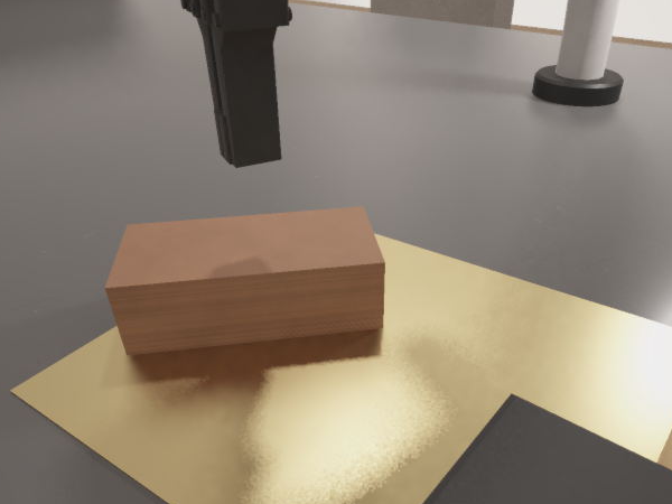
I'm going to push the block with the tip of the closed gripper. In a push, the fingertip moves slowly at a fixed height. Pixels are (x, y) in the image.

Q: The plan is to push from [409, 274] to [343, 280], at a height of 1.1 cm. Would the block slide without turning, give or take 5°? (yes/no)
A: yes
